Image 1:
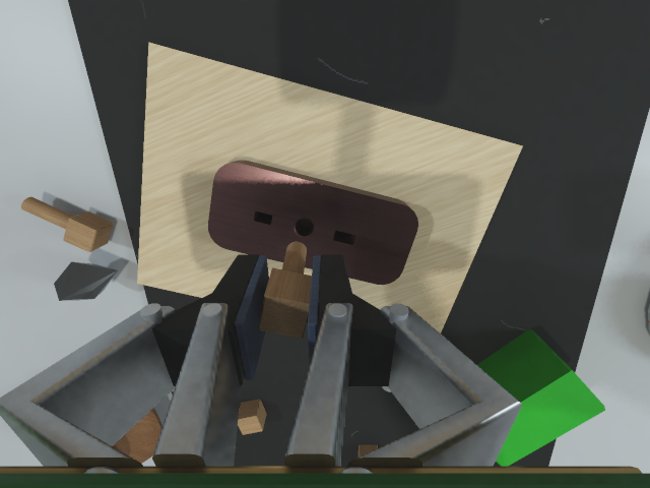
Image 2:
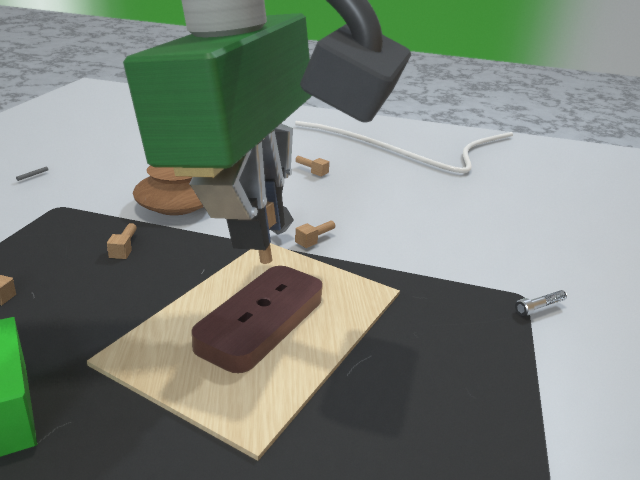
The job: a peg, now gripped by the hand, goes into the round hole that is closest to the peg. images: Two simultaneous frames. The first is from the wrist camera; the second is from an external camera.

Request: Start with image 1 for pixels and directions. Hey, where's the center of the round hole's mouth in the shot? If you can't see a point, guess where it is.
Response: [304, 228]

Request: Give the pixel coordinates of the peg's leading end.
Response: [296, 250]

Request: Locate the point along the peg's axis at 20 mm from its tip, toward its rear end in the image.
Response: [291, 280]

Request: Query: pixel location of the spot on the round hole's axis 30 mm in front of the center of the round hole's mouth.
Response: [297, 249]

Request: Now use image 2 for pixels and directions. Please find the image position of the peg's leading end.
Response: [266, 260]

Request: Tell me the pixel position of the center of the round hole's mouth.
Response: [263, 301]

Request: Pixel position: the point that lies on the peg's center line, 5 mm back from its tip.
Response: [265, 253]

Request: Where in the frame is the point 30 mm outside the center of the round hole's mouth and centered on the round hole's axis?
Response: [265, 263]

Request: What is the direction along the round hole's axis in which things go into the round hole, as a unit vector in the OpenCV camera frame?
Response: [-0.07, 0.87, 0.49]

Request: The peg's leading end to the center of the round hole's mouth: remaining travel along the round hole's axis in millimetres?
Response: 32.2 mm

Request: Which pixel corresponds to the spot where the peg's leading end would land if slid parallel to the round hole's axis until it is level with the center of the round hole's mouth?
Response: [264, 302]

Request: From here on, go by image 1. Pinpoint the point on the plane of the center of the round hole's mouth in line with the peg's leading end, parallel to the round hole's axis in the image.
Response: [304, 226]

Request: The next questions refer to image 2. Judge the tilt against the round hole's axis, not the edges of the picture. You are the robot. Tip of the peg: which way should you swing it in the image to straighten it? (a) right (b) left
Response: b

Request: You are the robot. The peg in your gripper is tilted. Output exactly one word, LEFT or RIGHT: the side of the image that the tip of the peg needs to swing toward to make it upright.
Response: LEFT

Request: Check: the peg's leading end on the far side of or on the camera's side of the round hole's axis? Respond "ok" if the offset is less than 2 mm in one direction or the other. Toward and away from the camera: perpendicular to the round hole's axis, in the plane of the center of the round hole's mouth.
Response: ok

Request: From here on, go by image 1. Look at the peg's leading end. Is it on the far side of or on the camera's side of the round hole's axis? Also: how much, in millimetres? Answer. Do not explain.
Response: 0.7 mm to the camera's side
